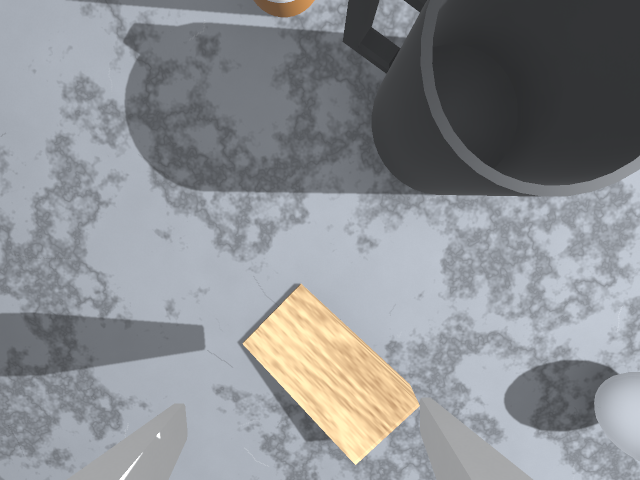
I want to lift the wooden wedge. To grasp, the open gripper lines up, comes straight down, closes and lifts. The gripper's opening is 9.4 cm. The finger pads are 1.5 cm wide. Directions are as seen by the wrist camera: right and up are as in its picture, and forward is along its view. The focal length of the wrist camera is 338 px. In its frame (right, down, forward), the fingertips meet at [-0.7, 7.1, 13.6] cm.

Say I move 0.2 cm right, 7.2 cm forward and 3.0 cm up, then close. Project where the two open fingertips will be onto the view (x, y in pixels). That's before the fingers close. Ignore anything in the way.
[235, 308] and [387, 304]

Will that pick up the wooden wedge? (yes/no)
no
